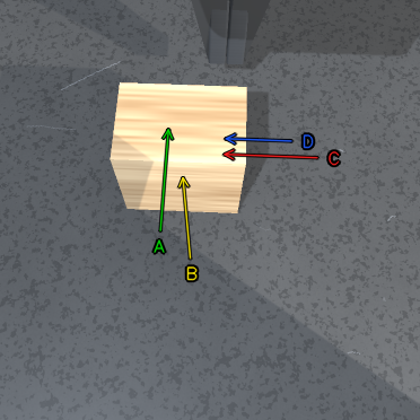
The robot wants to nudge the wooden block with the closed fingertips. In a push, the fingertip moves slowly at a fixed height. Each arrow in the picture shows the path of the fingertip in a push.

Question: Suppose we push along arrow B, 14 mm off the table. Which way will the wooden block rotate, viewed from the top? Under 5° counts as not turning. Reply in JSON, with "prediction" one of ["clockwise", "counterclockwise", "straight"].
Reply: {"prediction": "straight"}
